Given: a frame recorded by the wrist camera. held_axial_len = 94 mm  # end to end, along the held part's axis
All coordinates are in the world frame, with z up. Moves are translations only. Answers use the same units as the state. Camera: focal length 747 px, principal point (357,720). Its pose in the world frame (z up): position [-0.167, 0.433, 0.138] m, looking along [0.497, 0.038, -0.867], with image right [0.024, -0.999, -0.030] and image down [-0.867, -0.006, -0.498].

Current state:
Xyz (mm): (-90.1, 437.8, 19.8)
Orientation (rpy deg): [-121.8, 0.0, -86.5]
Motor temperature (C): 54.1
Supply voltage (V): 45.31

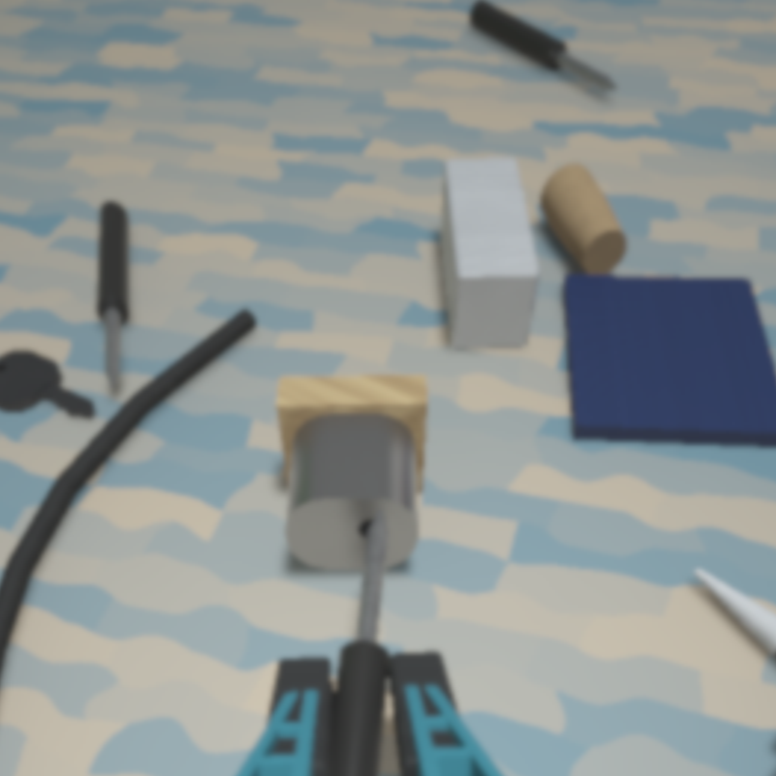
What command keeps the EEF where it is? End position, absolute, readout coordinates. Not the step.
(-90.1, 437.8, 19.8)
